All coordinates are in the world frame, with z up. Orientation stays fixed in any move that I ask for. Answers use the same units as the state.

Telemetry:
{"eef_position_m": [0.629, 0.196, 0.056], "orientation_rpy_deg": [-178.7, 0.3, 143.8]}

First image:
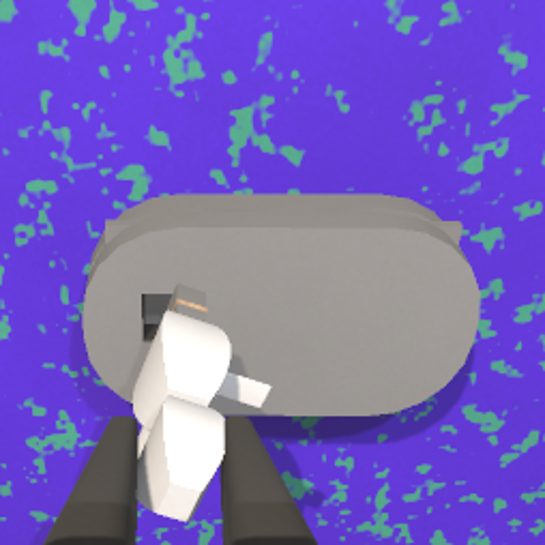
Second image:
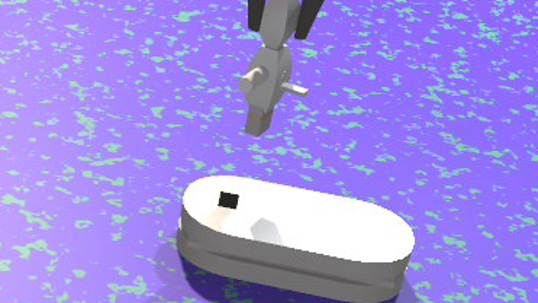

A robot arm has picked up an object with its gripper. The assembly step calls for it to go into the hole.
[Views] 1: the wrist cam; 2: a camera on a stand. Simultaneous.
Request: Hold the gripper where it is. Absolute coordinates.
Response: [0.629, 0.196, 0.056]

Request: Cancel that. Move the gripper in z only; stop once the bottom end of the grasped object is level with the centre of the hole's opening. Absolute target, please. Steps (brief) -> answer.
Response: Now at [0.629, 0.196, 0.056]
Move by [0.000, 0.000, -0.016]
x: 0.629 + 0.000 = 0.629
y: 0.196 + 0.000 = 0.196
z: 0.056 - 0.016 = 0.040
Answer: [0.629, 0.196, 0.040]
